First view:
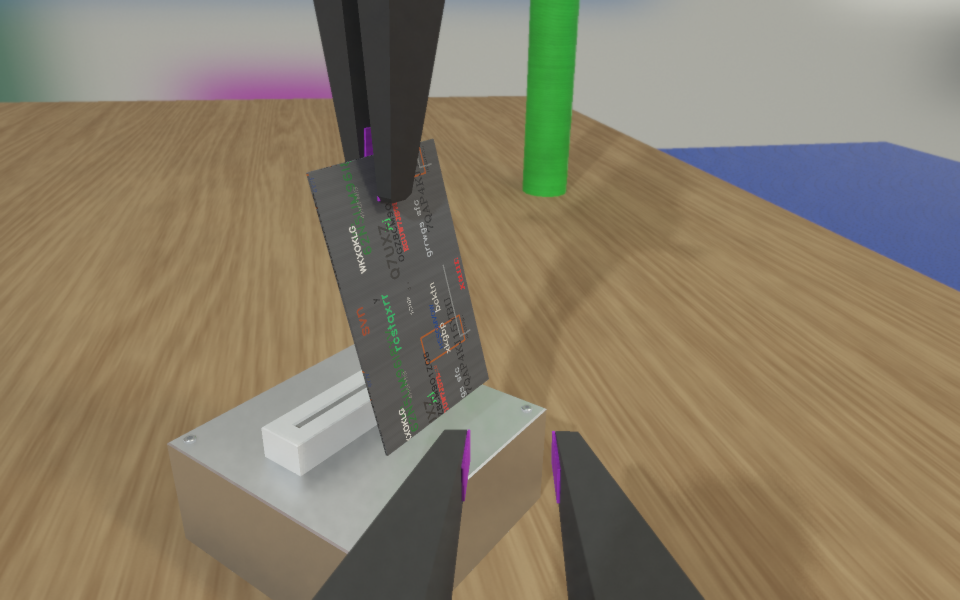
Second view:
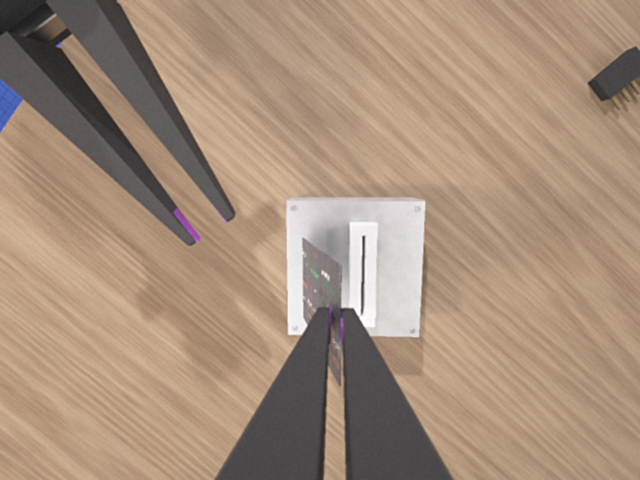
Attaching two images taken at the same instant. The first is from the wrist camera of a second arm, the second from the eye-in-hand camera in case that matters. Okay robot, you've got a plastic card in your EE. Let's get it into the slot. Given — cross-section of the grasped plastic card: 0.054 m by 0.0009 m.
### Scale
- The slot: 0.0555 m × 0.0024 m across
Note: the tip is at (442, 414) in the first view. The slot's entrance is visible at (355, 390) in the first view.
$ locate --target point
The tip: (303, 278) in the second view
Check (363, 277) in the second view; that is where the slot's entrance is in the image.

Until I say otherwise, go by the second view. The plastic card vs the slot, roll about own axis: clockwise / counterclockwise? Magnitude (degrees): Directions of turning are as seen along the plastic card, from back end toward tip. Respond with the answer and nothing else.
0°
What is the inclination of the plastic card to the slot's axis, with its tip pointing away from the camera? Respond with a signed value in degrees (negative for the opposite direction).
+1
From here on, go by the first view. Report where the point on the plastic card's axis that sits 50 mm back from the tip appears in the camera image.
(405, 269)
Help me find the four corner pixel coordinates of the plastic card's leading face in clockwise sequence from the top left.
(389, 453), (485, 380), (487, 381), (391, 454)
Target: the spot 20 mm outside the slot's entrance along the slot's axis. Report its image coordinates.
(352, 341)
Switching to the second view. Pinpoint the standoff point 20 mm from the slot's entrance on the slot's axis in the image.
(365, 285)
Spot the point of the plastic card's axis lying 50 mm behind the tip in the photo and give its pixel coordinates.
(320, 301)
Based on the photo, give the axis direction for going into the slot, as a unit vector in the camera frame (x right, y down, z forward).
[0.05, -0.16, 0.99]
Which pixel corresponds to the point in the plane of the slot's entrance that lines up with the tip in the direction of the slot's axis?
(303, 275)
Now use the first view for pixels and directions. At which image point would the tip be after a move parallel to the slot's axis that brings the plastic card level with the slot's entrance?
(442, 428)
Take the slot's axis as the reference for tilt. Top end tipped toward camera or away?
away
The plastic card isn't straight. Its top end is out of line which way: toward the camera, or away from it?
away
